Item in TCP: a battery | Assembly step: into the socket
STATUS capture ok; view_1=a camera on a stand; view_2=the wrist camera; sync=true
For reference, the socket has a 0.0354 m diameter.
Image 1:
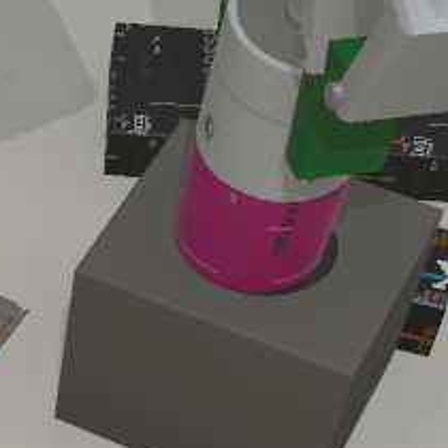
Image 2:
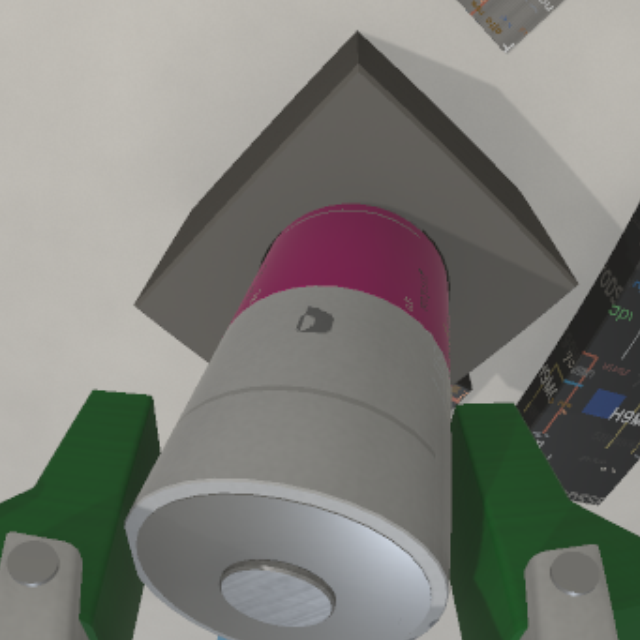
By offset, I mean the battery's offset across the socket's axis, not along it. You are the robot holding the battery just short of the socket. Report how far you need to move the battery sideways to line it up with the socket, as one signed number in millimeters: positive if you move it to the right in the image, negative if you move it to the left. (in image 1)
+2 mm
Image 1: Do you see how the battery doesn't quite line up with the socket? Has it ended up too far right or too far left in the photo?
It's ended up too far left.
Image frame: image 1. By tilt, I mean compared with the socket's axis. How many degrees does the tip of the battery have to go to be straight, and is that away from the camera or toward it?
6°, toward the camera
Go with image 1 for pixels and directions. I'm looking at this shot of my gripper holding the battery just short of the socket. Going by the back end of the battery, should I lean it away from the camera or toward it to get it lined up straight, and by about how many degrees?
Away from the camera, 6°
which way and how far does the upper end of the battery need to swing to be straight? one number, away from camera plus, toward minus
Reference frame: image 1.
+6°
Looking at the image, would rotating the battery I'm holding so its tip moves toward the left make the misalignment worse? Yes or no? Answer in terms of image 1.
Yes
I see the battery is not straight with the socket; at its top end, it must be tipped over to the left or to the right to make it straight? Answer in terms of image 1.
It must be tipped to the left.
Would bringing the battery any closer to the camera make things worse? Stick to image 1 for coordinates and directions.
Yes
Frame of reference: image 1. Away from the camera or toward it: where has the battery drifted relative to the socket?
Toward it
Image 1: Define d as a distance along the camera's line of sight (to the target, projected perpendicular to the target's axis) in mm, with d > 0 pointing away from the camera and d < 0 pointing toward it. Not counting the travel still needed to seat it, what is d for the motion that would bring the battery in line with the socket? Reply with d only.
1
